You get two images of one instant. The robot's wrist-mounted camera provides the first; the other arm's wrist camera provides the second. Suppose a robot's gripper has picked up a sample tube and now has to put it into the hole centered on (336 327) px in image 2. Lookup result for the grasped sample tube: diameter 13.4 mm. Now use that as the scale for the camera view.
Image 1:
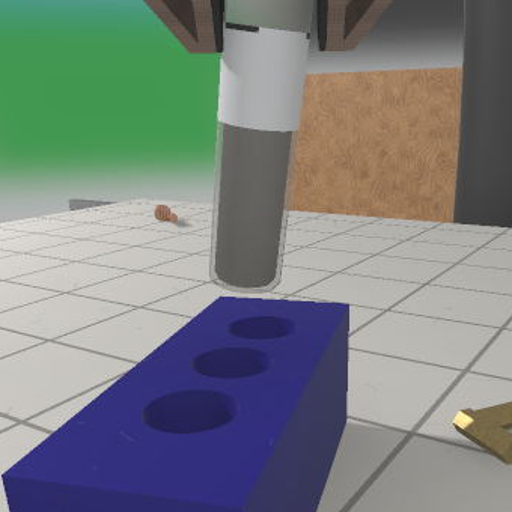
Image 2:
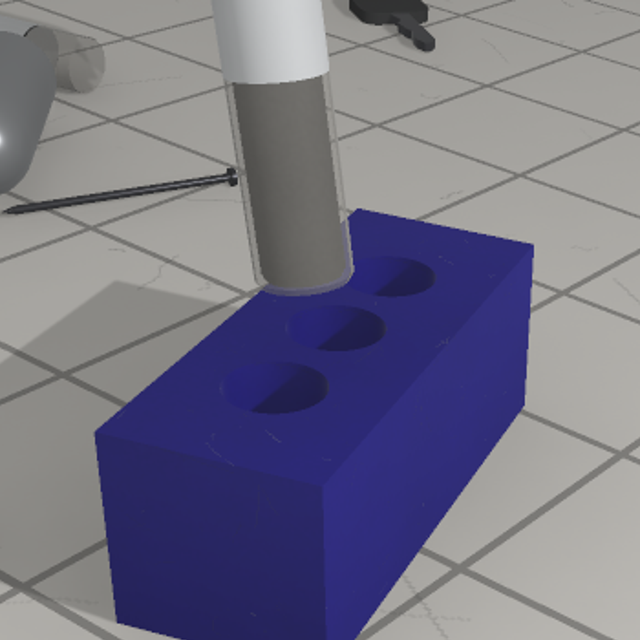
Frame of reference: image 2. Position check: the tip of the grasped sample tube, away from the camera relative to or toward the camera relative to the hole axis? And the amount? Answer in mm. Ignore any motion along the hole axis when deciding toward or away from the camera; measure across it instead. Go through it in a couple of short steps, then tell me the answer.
Image 2: tip at x=305, y=281, hole at x=336, y=327
Image 1: tip at x=244, y=281, hole at x=232, y=362
Let g be the gap along the axis, d the offset away from image 2's camera, and s the offset to the right in image 2
s ≈ -4.1 mm
In image 2 it looks 6.2 mm out along the axis: 0.89 g + 0.46 d = 6.2
In image 1 it looks 15.0 mm out along the axis: 0.93 g - 0.37 d - 0.04 s = 15.0
Solving: g = 12.0 mm, d = -9.8 mm
Final answer: toward, 9.8 mm

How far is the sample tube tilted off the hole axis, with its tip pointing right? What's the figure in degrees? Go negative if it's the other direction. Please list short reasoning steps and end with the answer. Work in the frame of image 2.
Tip at x=305, y=281
30 mm back along its center line: x=274, y=56
If it were straight, that would be at x=299, y=63
The difference has a component of 25.4 px left
At about 8.08 px/mm, that's 25.4 / 8.08 = 3.1 mm
Its top leans asin(3.1 / 30) = 6° that way, so its tip points right
Final answer: 6

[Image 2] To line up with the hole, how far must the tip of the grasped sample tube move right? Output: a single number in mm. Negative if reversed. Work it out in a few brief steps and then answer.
Tip at x=305, y=281, hole at x=336, y=327
Gap along the axis ≈ 12.1 mm
Pushed straight in, it lands at x=307, y=359
Its miss has a component of 29.2 px left
Scale that way ≈ 7.1 px/mm
Offset = 29.2 / 7.1 = 4.1 mm
Final answer: 4.1

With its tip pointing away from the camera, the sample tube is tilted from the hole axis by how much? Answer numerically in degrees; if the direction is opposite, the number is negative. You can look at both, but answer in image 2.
-8
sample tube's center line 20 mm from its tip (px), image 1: x=254, y=172
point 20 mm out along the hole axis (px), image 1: x=226, y=251
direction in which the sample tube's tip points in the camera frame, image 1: [-0.12, 0.87, 0.48]
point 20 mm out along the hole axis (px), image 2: x=333, y=198
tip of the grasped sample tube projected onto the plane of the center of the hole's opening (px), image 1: x=247, y=341

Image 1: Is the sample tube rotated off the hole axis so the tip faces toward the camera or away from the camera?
away
